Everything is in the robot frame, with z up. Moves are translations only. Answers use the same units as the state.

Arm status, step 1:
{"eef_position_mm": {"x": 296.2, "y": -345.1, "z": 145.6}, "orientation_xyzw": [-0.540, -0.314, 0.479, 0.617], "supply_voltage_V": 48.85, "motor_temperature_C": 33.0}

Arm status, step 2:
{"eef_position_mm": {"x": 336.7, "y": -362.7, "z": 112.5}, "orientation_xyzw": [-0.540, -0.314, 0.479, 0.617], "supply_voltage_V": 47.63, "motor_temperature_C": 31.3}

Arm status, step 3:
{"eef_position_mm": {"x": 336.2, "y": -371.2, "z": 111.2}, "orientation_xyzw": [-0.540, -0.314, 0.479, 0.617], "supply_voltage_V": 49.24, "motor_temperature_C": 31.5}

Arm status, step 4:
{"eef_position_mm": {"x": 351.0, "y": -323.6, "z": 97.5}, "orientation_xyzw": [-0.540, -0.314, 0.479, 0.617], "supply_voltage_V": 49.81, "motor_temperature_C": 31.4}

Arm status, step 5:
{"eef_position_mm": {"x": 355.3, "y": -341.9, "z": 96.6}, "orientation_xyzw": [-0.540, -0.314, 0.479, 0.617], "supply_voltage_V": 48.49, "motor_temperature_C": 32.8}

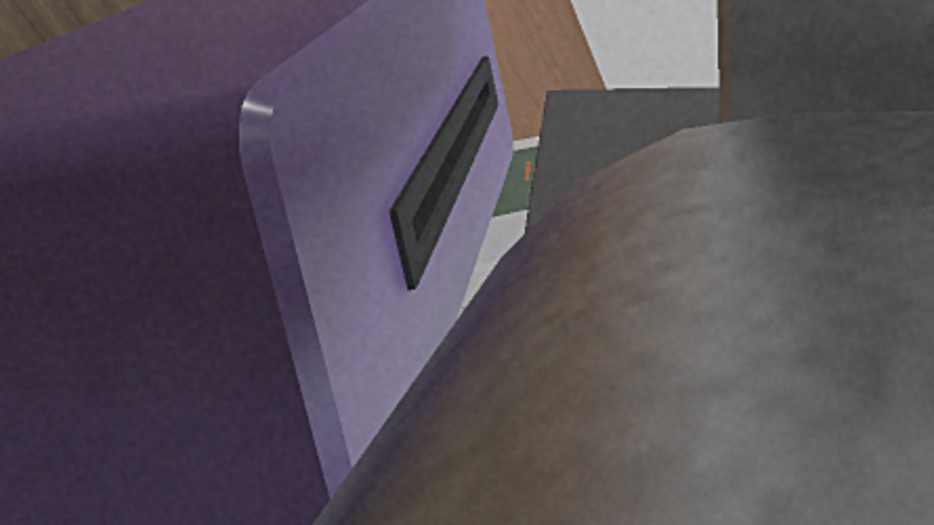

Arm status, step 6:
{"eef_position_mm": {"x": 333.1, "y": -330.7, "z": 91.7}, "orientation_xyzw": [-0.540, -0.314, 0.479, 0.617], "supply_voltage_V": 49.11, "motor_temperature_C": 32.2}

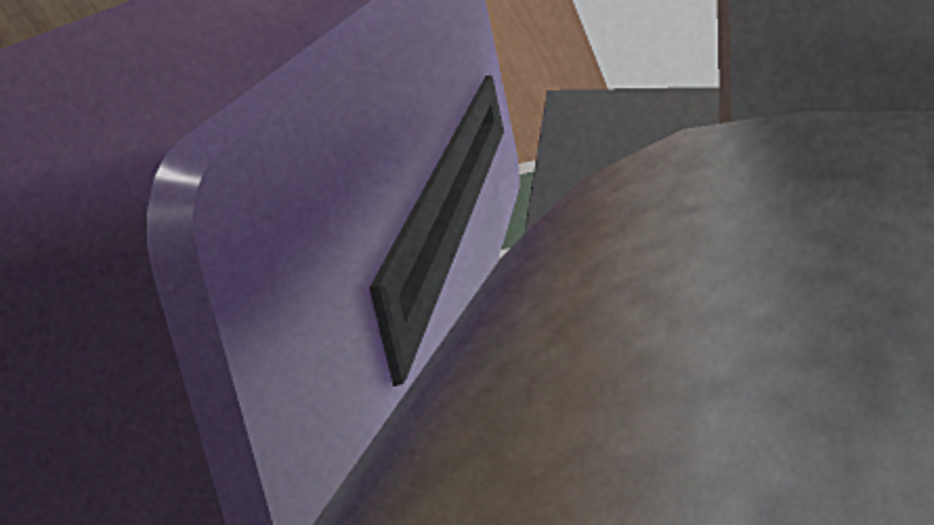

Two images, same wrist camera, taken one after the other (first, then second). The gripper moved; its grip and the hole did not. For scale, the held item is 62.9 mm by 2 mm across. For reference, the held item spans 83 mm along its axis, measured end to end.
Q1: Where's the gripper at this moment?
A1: {"x": 333.1, "y": -330.7, "z": 91.7}
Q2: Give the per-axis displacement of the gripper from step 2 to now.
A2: {"x": -3.6, "y": 32.0, "z": -20.8}
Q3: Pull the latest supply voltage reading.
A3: 49.11 V
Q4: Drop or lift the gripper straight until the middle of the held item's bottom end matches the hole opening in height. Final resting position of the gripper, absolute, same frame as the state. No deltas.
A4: {"x": 333.1, "y": -330.7, "z": 81.2}
